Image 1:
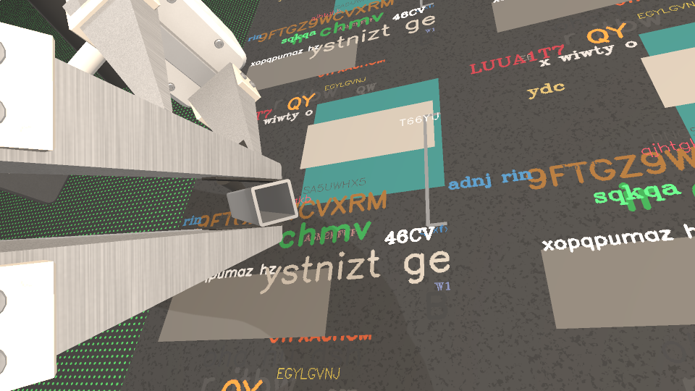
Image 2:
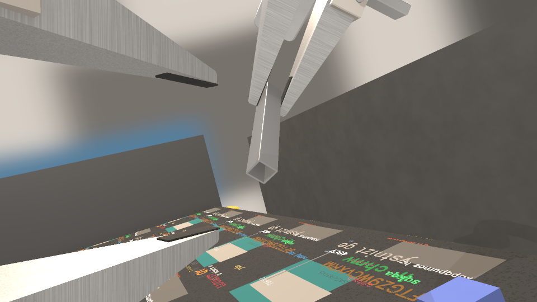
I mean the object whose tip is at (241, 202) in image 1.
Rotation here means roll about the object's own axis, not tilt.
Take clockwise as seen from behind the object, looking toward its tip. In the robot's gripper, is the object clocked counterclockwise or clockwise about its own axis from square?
counterclockwise
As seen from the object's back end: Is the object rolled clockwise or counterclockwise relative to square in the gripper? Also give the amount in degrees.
13° counterclockwise
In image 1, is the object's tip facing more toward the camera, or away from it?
away
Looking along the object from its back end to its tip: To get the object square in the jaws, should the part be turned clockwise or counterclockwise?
clockwise
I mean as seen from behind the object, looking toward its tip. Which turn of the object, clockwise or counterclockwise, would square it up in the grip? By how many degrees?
13° clockwise
